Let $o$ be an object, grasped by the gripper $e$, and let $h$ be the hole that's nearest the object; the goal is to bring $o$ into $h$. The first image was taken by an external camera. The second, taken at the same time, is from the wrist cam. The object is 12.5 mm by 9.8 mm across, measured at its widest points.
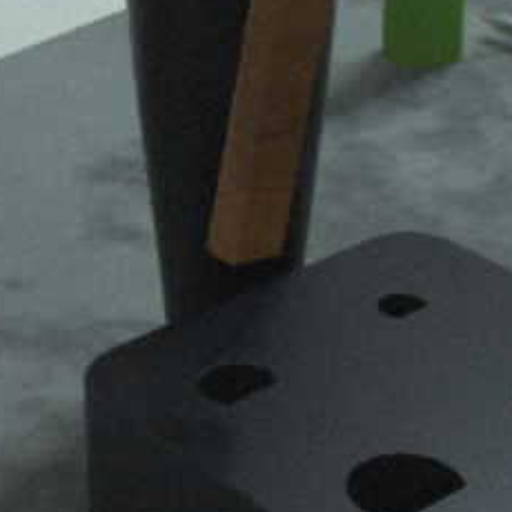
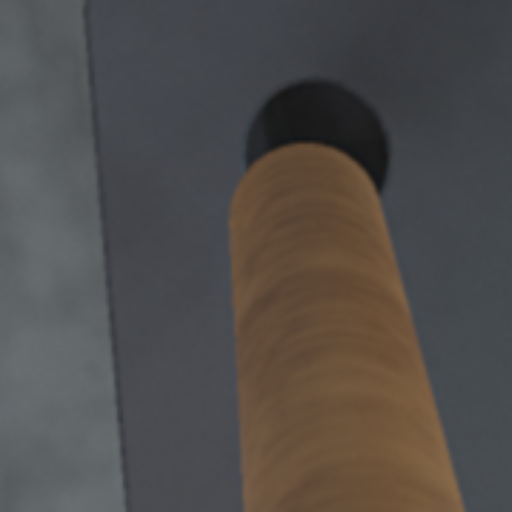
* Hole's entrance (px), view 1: (237, 381)
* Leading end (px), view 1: (244, 250)
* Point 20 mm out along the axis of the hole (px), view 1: (237, 280)
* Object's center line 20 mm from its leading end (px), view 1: (264, 142)
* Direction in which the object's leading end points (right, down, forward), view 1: [-0.15, 0.92, 0.36]
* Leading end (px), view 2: (305, 223)
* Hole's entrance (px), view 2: (316, 159)
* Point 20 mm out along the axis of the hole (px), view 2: (294, 208)
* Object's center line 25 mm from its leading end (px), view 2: (323, 333)
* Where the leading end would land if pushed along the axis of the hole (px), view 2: (332, 160)
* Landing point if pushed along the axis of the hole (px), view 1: (243, 378)
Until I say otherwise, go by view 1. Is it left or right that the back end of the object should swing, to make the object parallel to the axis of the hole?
Left
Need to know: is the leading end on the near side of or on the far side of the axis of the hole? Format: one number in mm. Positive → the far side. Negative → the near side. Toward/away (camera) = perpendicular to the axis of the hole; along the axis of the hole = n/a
1
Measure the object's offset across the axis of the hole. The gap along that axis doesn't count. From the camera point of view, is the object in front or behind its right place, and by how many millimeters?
Behind, 1 mm
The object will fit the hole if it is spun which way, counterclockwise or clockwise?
counterclockwise
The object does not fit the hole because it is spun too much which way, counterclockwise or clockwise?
clockwise
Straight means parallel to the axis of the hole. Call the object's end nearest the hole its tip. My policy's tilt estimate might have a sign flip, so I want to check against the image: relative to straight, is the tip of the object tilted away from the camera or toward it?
The tip is tilted toward the camera.
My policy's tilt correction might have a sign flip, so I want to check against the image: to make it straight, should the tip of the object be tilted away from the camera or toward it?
The tip should be tilted away from the camera.
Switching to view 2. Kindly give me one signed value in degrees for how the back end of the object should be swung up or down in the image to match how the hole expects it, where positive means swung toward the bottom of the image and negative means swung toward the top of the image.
-4°
